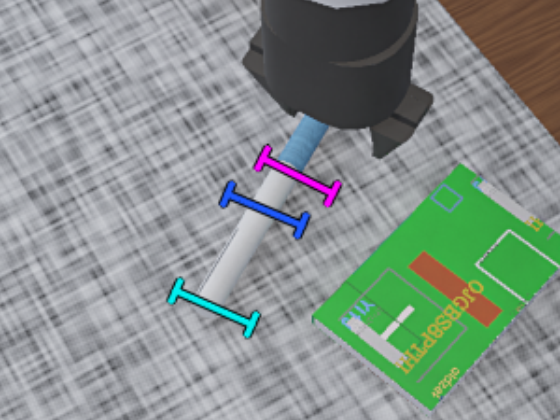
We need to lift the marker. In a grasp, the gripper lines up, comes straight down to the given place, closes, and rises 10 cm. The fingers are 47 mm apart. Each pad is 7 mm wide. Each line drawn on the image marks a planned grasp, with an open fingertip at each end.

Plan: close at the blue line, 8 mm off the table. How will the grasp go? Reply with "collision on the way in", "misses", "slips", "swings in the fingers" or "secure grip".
secure grip
